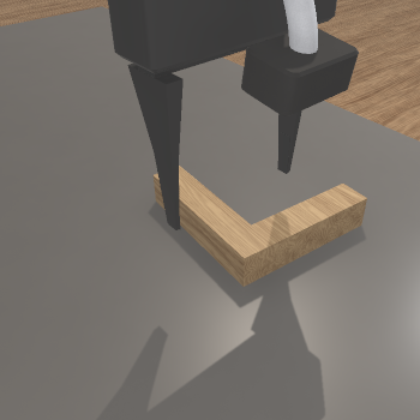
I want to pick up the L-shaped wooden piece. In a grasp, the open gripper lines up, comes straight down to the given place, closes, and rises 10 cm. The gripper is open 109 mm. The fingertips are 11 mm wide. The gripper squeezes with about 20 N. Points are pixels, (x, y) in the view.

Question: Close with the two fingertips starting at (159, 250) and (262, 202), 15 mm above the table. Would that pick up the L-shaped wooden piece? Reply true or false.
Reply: true
